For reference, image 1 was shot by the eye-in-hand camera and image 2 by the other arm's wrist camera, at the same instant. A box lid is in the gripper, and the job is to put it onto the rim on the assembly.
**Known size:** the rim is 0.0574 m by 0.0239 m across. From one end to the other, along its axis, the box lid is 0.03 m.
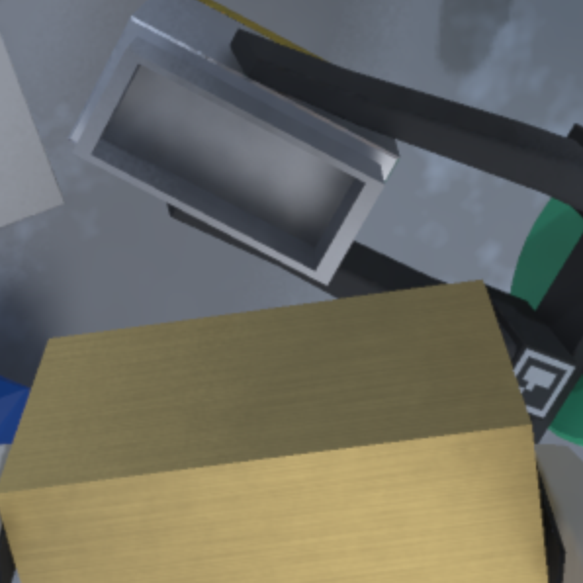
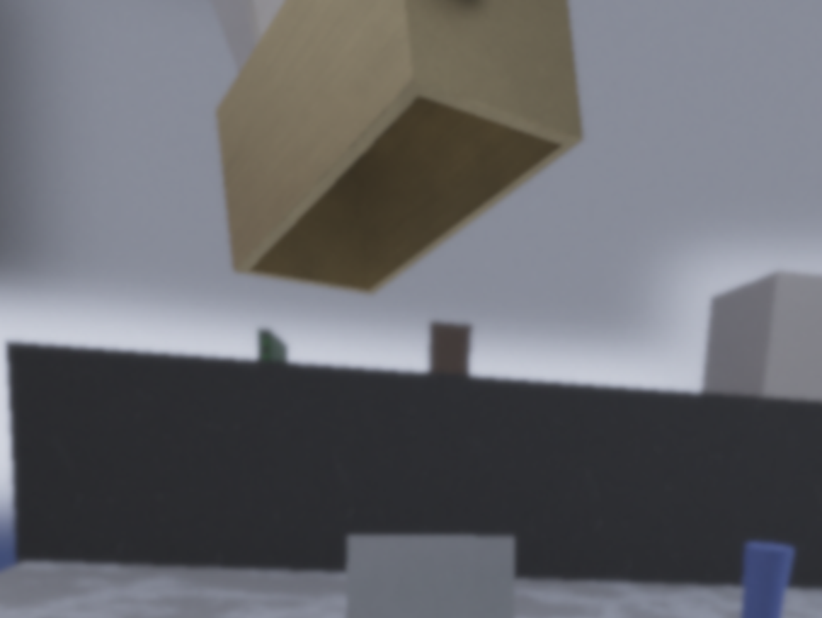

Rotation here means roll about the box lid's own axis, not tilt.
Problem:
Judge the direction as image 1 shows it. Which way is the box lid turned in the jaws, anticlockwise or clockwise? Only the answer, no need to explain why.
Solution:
Anticlockwise
